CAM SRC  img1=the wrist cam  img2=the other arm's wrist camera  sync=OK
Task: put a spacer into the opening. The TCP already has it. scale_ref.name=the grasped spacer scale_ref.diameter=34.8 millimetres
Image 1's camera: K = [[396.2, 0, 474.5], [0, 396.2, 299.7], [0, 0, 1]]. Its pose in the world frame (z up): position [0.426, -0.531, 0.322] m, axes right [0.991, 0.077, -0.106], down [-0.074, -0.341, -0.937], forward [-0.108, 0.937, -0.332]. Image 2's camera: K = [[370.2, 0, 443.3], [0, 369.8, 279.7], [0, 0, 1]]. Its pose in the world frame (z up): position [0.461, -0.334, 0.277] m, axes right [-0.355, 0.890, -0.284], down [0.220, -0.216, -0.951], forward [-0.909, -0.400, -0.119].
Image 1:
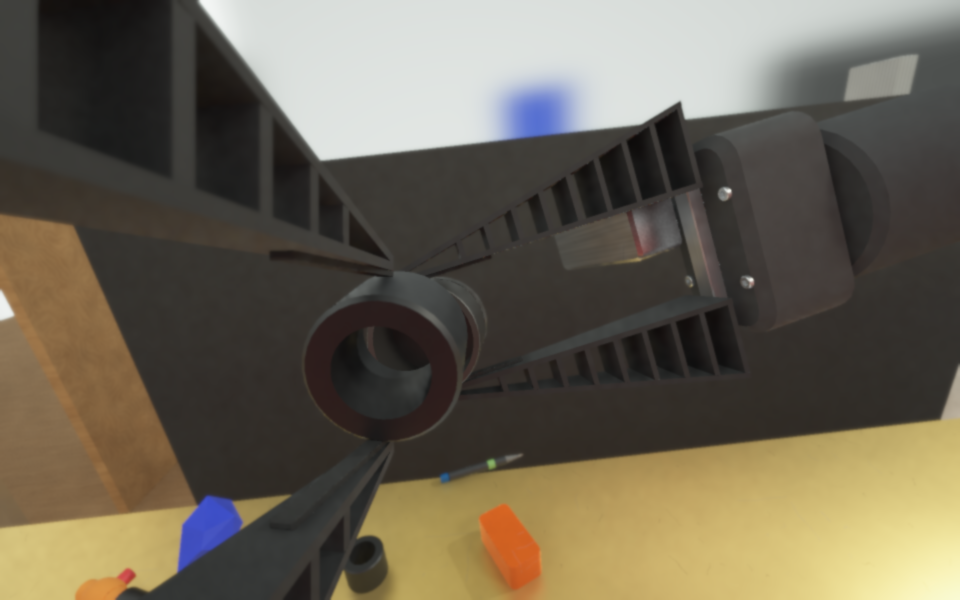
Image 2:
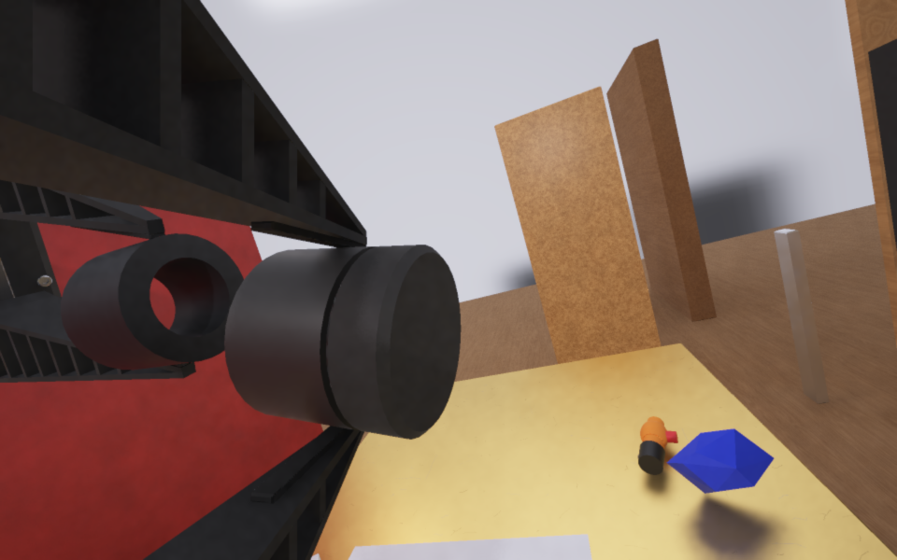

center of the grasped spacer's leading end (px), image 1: (403, 334)
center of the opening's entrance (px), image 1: (422, 341)
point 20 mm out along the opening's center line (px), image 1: (407, 356)
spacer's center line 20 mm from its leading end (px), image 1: (385, 366)
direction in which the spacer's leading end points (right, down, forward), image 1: [0.03, -0.28, 0.96]
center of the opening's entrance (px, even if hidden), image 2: (297, 330)
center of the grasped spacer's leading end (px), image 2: (193, 296)
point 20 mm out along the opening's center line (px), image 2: (239, 326)
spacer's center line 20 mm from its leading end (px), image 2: (145, 307)
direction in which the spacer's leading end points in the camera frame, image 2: [0.93, -0.17, -0.34]
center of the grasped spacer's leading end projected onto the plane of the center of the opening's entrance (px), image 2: (282, 298)
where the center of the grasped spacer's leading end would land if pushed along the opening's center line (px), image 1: (428, 315)

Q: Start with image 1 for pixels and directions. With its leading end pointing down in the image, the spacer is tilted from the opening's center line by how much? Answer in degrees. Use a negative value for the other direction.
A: -9

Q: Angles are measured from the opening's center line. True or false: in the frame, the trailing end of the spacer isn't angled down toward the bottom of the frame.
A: False

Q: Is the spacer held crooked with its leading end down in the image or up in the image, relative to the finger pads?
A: up

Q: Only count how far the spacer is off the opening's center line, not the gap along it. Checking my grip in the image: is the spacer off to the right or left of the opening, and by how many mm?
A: Right, 2.1 mm

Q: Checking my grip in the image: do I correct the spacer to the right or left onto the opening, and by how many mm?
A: Left, 2.1 mm

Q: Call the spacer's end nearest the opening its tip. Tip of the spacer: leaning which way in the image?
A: Left

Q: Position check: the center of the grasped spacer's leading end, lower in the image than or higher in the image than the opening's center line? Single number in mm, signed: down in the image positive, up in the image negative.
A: -9.2

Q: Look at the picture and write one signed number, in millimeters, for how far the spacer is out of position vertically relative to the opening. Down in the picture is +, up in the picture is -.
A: -9.2 mm
